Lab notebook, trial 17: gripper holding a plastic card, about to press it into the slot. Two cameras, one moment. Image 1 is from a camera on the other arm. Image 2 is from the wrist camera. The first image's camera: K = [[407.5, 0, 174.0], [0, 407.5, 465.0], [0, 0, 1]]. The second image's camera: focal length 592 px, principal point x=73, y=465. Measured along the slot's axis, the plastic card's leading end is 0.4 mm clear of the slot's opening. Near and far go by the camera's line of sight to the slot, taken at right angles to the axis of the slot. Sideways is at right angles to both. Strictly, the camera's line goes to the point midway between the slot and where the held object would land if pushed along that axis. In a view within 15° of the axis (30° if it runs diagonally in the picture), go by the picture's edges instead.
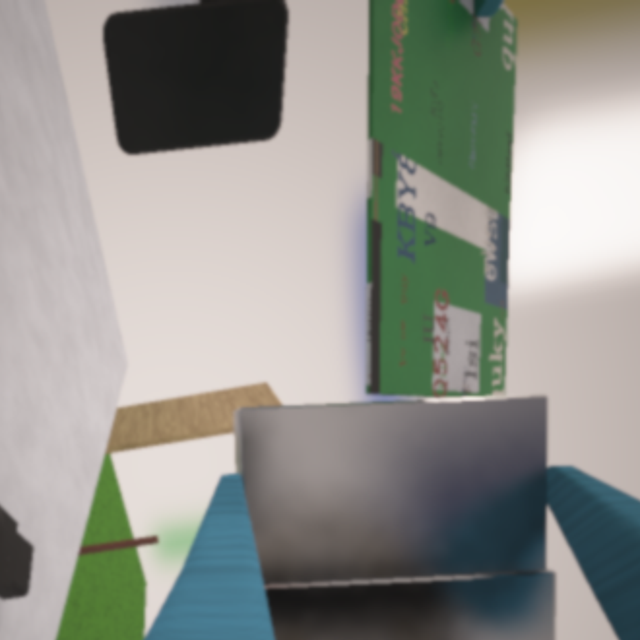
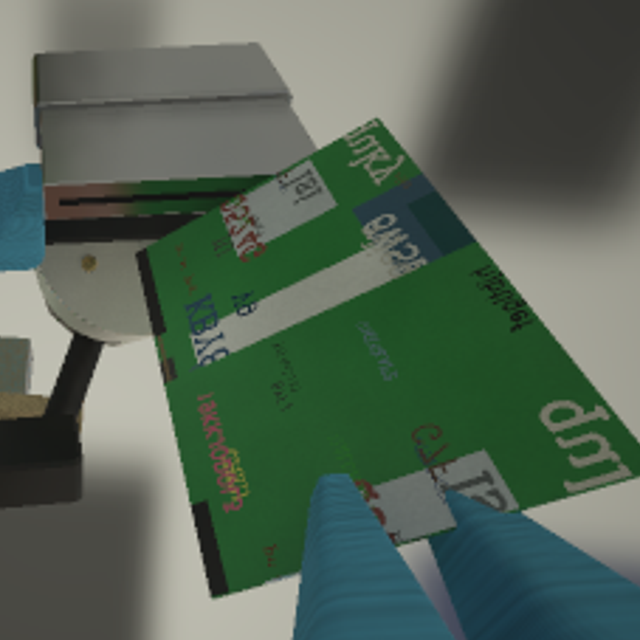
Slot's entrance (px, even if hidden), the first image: x=384, y=402
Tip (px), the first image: x=446, y=398
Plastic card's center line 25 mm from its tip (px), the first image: x=449, y=275
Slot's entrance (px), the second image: x=184, y=196
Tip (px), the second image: x=246, y=191
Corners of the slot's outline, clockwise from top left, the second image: x=62, y=198, x=308, y=186, x=305, y=193, x=62, y=205
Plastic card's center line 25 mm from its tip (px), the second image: x=278, y=262
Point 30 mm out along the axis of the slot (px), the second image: x=211, y=280
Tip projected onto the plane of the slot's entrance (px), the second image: x=246, y=190
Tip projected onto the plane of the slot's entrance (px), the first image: x=446, y=400
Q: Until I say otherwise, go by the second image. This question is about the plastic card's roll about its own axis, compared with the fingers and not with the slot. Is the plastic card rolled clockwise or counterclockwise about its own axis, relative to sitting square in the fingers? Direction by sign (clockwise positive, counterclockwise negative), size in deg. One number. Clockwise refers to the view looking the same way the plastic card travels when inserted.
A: -31
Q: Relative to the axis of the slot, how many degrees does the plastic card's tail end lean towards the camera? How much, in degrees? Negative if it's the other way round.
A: -1
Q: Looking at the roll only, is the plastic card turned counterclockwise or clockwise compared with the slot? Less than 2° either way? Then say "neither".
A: Counterclockwise
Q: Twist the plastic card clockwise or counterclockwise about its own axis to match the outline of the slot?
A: Clockwise
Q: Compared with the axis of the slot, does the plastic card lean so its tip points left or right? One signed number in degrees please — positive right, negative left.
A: -1
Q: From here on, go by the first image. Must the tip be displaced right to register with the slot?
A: No
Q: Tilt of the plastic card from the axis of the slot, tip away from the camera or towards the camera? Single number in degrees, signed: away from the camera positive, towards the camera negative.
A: 0
